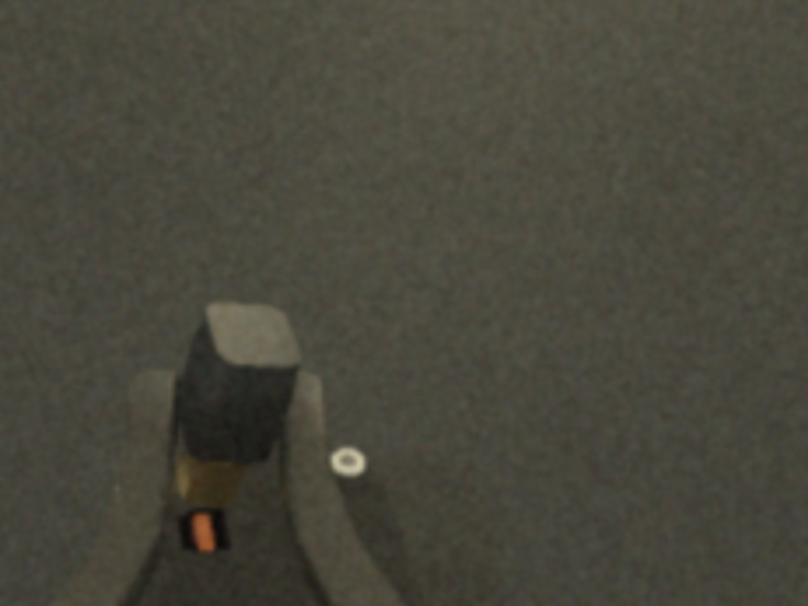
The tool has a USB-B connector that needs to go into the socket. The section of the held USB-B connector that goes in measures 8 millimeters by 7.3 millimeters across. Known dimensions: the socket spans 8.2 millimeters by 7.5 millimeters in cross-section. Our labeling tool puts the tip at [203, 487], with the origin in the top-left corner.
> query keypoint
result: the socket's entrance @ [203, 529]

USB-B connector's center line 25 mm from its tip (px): [244, 359]
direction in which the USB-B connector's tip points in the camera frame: [-0.23, 0.69, 0.68]
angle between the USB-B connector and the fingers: 97.0°
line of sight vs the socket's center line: 32.4°
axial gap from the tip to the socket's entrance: 9.3 mm
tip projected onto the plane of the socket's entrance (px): [204, 522]
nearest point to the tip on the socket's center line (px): [202, 495]

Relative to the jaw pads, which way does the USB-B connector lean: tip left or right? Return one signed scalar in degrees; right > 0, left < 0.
-13.3

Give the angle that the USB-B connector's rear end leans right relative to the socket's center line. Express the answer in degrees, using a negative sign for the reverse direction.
13.5

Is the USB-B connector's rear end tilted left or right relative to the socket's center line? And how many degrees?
right, 13.5°

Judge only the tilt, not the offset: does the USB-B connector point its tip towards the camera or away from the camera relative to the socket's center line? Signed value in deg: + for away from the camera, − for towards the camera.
-6.9
